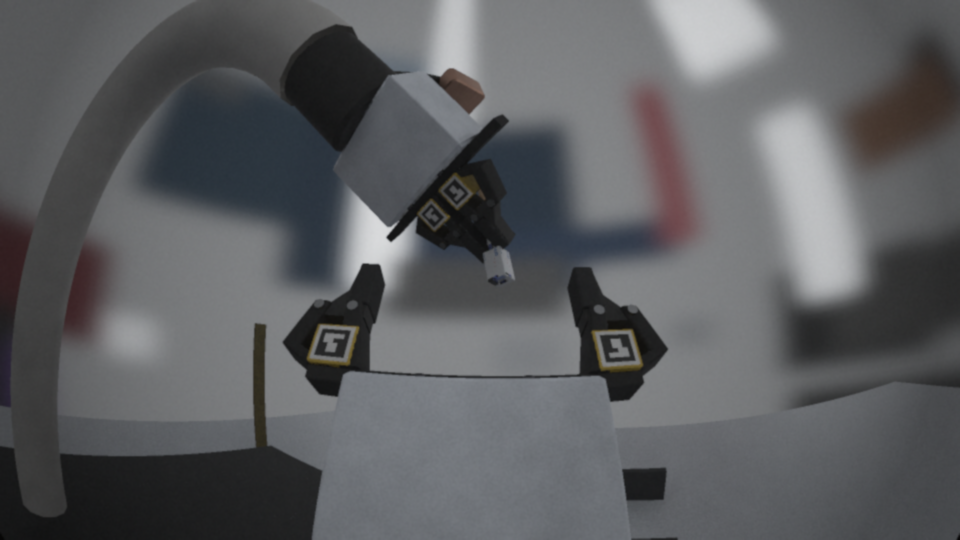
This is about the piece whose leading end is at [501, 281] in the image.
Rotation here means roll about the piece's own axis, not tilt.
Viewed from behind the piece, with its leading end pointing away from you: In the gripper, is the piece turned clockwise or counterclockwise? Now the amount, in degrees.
17° counterclockwise
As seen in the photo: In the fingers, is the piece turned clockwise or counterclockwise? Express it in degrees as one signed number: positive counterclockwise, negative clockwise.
-17
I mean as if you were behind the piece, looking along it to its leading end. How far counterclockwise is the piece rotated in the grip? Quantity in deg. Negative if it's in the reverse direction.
17
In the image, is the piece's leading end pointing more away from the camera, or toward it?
toward
